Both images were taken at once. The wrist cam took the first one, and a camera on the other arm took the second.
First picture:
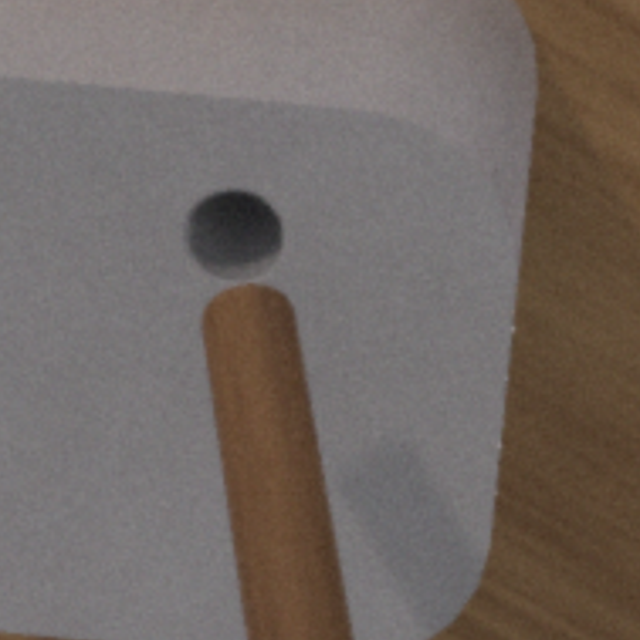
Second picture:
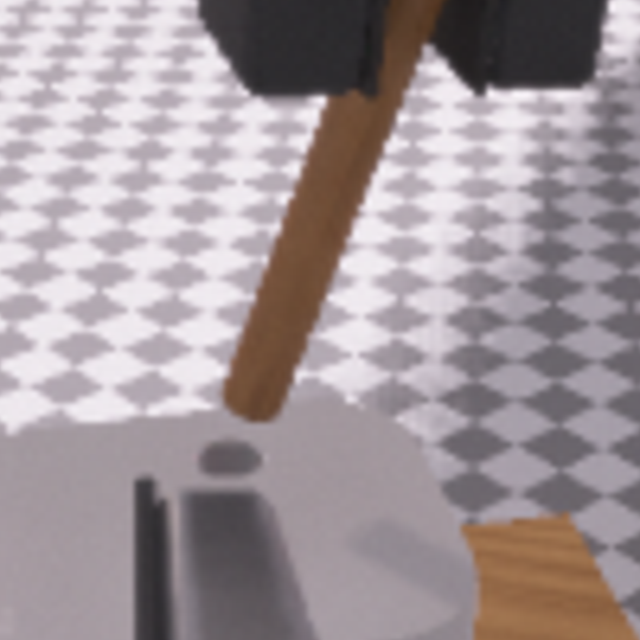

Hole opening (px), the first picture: (234, 237)
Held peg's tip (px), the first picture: (248, 320)
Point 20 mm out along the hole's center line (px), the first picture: (196, 349)
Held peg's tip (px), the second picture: (251, 399)
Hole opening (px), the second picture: (229, 458)
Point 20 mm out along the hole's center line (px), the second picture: (223, 283)
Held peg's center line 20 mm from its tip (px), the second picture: (308, 249)
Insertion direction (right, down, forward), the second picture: [0.02, 0.81, 0.59]
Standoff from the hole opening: 8.3 mm
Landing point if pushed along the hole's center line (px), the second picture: (253, 469)
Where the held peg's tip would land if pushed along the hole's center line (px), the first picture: (262, 275)

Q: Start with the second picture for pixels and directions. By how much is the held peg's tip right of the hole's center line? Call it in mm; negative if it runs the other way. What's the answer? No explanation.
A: 2.5

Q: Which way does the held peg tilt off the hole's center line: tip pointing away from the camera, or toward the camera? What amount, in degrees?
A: 15° away

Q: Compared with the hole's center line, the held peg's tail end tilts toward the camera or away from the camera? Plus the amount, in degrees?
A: 15° toward

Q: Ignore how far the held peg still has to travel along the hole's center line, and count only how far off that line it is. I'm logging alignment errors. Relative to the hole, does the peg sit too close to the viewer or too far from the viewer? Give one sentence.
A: It sits too close to the viewer.

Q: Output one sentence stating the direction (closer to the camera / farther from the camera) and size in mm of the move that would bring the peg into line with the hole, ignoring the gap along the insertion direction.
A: Move it 2.2 mm farther from the camera.

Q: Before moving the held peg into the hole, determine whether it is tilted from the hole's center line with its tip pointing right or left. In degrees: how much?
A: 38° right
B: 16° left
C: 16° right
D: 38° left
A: B

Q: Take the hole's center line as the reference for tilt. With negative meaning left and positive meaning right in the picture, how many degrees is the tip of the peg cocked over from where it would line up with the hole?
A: -16°

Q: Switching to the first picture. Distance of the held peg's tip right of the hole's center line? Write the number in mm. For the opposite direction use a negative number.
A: 2.6

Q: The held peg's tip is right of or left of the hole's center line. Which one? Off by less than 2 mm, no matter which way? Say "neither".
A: Right
